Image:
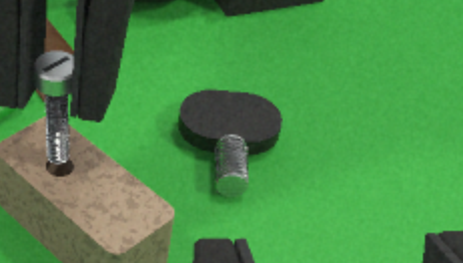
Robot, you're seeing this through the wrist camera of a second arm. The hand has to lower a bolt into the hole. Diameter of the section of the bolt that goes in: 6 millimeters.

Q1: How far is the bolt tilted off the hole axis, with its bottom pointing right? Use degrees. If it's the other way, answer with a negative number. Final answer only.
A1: 1

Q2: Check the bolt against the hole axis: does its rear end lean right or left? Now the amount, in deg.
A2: left, 1 deg

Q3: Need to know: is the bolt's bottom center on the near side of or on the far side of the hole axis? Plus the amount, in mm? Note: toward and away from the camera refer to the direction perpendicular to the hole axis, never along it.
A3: far side, 1.3 mm

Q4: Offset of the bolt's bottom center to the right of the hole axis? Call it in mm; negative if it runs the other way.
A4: -0.5
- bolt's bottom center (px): x=58, y=156
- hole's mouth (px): x=59, y=166
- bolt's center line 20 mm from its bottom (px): x=56, y=99
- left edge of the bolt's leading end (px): x=47, y=156
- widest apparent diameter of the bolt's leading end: 22 px
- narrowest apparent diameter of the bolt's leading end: 15 px
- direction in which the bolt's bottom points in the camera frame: [-0.03, 0.76, 0.65]
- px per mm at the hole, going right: 3.8
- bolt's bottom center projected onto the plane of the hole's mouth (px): x=57, y=162
